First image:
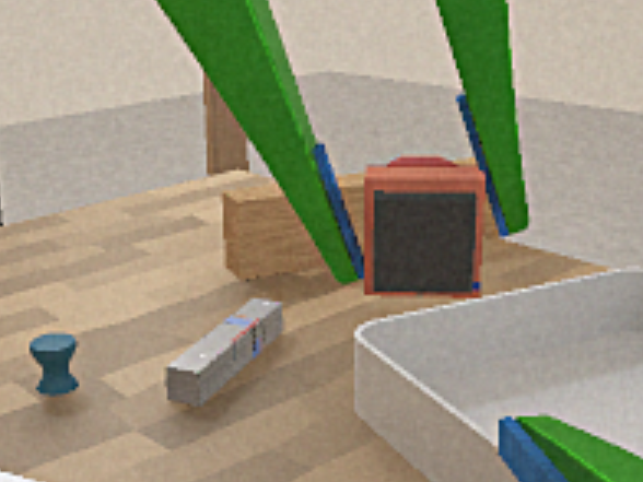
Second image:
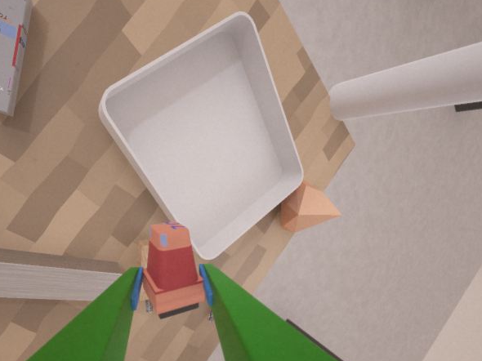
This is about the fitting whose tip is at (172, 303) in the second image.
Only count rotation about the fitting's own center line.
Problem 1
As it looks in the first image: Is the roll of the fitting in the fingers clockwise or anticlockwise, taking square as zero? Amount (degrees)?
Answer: 19 degrees clockwise
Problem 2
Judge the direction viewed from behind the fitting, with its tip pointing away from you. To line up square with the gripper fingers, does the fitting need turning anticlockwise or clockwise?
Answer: clockwise
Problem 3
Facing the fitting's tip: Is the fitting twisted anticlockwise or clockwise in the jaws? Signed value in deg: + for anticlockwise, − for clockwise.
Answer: -19
